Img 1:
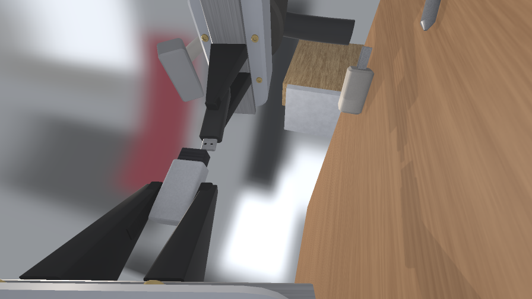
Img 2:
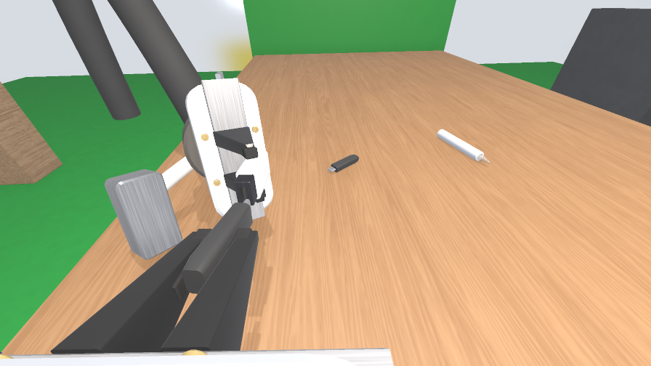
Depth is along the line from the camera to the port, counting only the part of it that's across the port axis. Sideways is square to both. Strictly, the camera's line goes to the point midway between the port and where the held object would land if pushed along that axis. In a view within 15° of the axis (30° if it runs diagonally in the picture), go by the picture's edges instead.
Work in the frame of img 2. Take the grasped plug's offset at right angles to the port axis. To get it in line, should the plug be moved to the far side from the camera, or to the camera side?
To the camera side, 2.9 mm.
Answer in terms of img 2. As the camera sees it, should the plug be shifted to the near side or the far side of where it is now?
the near side
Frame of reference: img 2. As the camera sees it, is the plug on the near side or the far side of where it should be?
the far side
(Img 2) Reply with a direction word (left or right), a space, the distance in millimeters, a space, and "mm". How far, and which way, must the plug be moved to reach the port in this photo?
left 4.4 mm
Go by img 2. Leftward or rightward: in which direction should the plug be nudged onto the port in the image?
Leftward
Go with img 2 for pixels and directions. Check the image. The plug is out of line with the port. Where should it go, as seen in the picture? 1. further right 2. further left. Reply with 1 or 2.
2
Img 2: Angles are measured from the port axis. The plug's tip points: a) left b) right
b
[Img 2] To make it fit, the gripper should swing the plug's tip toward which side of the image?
Left
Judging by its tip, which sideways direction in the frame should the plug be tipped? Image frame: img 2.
Left
